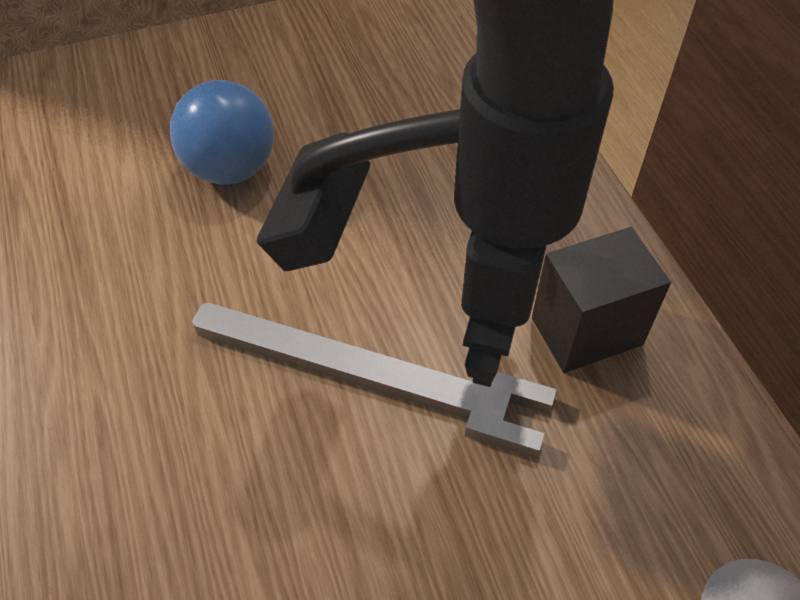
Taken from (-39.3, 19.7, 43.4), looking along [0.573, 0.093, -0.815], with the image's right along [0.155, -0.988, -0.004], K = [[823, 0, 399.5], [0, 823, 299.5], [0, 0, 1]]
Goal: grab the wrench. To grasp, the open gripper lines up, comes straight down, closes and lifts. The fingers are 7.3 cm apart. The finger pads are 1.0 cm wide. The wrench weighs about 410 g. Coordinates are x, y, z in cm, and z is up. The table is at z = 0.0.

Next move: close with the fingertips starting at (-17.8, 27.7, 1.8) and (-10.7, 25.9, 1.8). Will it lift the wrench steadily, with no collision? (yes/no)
no
